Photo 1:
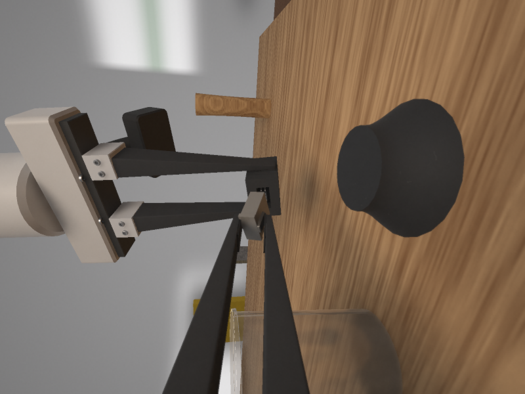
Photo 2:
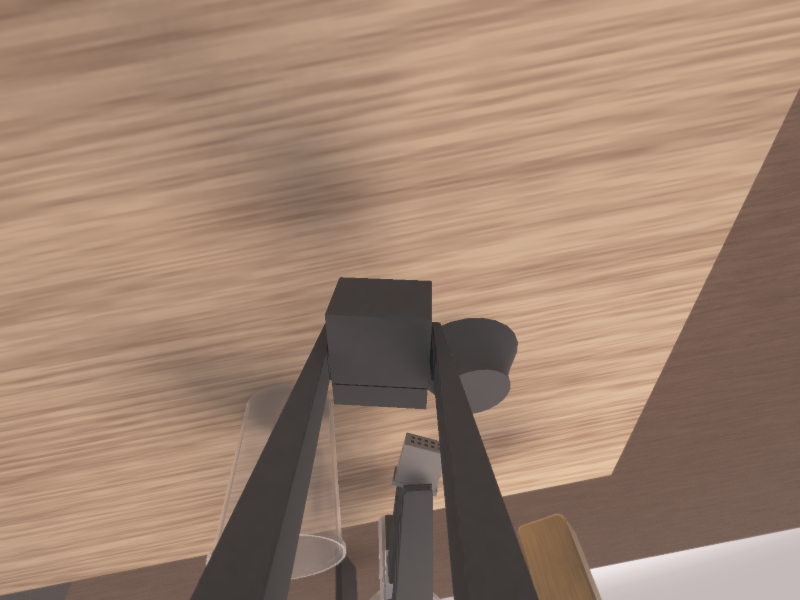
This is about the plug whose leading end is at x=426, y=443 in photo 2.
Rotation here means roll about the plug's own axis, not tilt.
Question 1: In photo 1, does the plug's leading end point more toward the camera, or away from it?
Away

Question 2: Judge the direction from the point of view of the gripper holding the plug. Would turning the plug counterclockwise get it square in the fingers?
No

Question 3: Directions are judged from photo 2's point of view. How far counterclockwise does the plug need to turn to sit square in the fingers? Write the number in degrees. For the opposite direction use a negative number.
14

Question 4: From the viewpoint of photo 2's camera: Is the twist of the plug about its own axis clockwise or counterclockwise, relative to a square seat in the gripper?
Clockwise

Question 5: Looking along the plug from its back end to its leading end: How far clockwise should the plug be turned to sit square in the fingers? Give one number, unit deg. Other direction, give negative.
14
